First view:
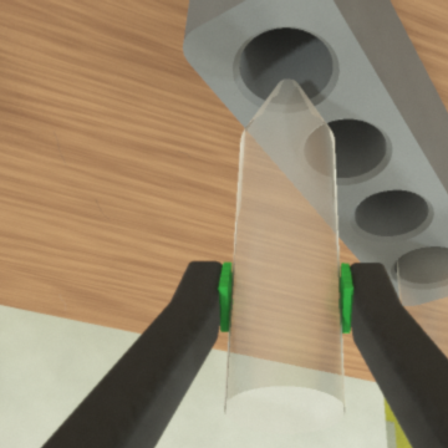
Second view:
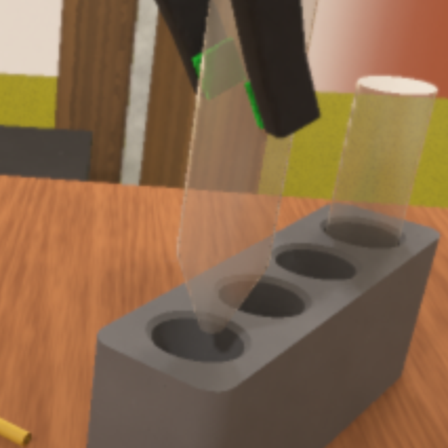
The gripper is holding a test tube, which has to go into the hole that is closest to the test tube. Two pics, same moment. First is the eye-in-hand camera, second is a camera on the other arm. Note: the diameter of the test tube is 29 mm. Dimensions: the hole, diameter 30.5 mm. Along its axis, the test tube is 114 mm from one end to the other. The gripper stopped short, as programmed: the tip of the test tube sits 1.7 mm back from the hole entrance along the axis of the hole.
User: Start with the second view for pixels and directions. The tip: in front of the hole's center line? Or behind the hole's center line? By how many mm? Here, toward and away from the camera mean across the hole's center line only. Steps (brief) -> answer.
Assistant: The second view: tip at [210, 328], hole at [198, 335]
The first view: tip at [288, 87], hole at [286, 72]
Let g be the gap along the axis, d the offset away from the second view's camera, and s the offset to the right in the second view
s ≈ 3.7 mm
In the second view it looks 3.0 mm out along the axis: 0.88 g + 0.48 d = 3.0
In the first view it looks 0.8 mm across the axis (right is positive): 0.86 d - 0.52 s = 0.8
Solving: g = 1.7 mm, d = 3.2 mm
=> behind, 3.2 mm

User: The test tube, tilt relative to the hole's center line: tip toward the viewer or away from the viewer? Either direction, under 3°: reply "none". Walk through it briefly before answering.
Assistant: If it were straight, the test tube would be seen about 62° from end-on
It's seen about 62° from end-on
Its rear end leans 62 - 62 = 0°
=> none
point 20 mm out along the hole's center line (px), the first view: [285, 115]
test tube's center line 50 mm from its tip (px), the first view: [286, 205]
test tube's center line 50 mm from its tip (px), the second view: [233, 186]
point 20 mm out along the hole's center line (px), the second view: [206, 280]
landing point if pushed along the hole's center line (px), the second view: [210, 332]
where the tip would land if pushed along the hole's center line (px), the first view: [288, 84]

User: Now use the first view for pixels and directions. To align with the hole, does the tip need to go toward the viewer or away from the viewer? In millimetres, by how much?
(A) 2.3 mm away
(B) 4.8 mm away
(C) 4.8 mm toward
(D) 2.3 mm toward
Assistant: C

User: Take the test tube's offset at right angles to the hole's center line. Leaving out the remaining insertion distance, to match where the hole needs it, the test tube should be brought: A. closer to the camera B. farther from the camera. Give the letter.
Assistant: A
